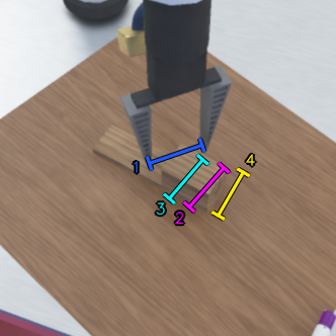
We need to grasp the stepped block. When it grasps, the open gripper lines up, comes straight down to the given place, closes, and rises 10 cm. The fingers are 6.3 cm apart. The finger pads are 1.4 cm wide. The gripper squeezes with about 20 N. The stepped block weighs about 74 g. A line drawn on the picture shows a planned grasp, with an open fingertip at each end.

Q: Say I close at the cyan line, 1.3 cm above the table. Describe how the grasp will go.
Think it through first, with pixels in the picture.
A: Open fingertips: (169, 198) and (202, 159)
Way in: clear.
The fingers overlap it by 2.6 cm from their tips.
Width at the pads: 3.9 cm
Once gripped, the pads press on it head-on.
Weight: about 74 g
Center of mass: (177, 172), 1.2 cm horizontally from the middle of where it's gripped
The pads can hold that.
Answer: It's held firmly, and lifts cleanly.
